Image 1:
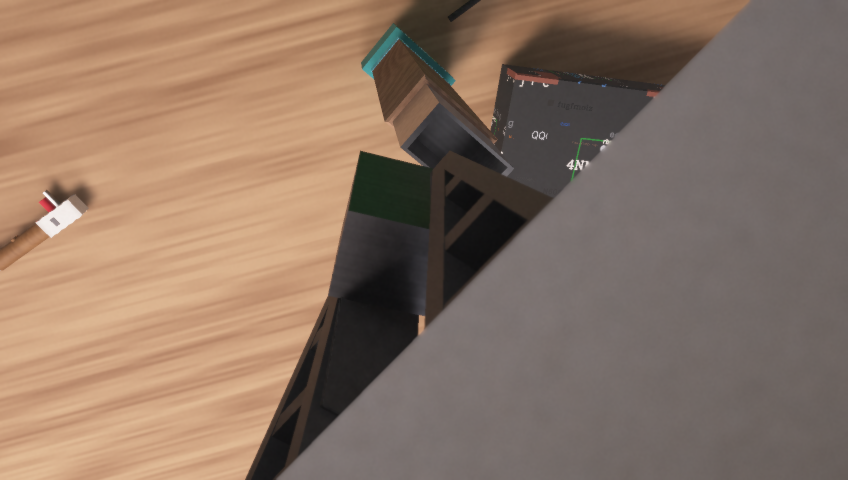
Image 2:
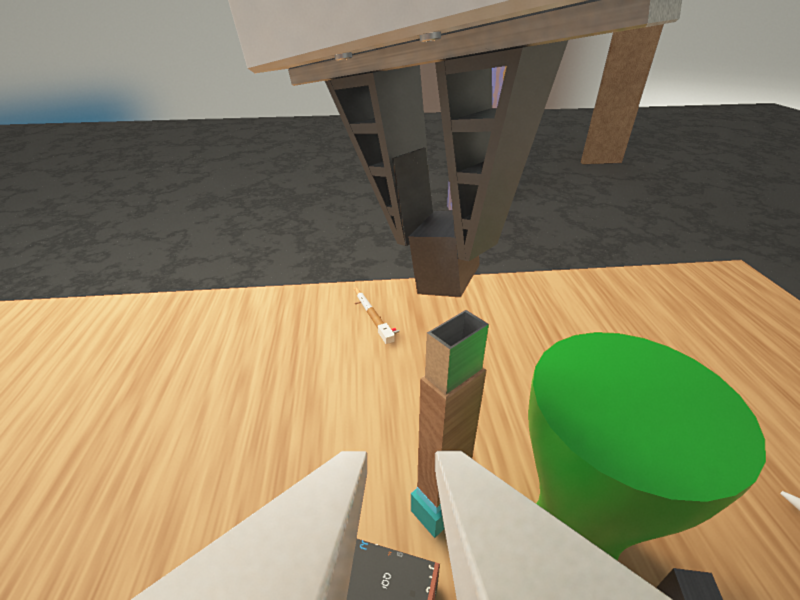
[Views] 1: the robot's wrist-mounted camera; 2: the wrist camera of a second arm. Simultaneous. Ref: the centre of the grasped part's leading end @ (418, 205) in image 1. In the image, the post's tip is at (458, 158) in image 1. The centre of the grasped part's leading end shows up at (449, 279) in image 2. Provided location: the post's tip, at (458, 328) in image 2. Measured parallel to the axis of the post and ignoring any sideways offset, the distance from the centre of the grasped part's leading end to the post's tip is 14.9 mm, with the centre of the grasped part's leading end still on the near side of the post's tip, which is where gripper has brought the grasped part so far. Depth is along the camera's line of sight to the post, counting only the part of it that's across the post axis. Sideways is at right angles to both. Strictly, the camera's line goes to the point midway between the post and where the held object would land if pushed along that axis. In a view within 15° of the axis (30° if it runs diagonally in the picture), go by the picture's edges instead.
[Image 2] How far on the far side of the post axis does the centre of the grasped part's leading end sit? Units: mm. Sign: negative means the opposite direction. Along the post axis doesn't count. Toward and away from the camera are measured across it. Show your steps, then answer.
Image 2: leading end at (449, 279), post at (458, 328)
Image 1: leading end at (418, 205), post at (458, 158)
Let g be the gap along the axis, d the offset away from image 2's camera, and s the offset to the right in image 2
s ≈ -4.7 mm
In image 2 it looks 17.6 mm out along the axis: 0.77 g + 0.64 d + 0.01 s = 17.6
In image 1 it looks -10.7 mm across the axis (right is positive): -0.86 d + 0.51 s = -10.7
Solving: g = 14.9 mm, d = 9.7 mm
Final answer: 9.7
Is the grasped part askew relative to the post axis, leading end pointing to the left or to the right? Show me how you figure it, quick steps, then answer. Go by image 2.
Leading end at (449, 279)
20 mm back along its center line: (444, 228)
If it were straight, that would be at (453, 230)
The difference has a component of 9.1 px to the left
At about 2.91 px/mm, that's 9.1 / 2.91 = 3.1 mm
Its rear end leans asin(3.1 / 20) = 9° that way, so its leading end points to the right
Final answer: Right
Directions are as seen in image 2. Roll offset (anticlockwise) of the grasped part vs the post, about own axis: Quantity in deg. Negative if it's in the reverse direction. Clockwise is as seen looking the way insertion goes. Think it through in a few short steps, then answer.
Across its leading end, its midline runs from (429, 278) to (471, 280)
Matched to the post, that would run from (434, 274) to (466, 285)
So it's rolled about 27° anticlockwise
Final answer: 27
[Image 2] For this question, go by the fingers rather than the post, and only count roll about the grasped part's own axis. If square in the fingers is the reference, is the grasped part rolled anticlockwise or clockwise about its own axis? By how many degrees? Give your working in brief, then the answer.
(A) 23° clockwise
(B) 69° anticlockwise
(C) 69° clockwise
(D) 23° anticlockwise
Across its leading end, its midline runs from (429, 278) to (471, 280)
Square in the fingers, that would run from (433, 274) to (467, 284)
So it's rolled about 23° anticlockwise
Final answer: D
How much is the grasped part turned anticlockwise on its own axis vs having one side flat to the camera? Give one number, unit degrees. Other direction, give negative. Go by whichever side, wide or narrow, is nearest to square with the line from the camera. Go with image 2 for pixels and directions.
-20
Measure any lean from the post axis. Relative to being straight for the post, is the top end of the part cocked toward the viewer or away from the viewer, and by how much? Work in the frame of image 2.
Away from the viewer, 6°
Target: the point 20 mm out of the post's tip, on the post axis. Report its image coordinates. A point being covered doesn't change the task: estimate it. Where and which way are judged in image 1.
(475, 188)
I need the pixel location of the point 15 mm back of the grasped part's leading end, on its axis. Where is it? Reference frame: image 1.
(418, 248)
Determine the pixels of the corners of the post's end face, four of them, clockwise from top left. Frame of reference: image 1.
(439, 102), (514, 168), (475, 210), (400, 147)
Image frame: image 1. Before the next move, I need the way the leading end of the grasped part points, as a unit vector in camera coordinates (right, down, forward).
[0.00, -0.52, 0.85]
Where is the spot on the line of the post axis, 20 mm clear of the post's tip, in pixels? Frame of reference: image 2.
(462, 283)
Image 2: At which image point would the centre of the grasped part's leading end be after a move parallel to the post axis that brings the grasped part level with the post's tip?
(447, 311)
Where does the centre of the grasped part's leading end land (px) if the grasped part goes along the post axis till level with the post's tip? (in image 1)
(411, 181)
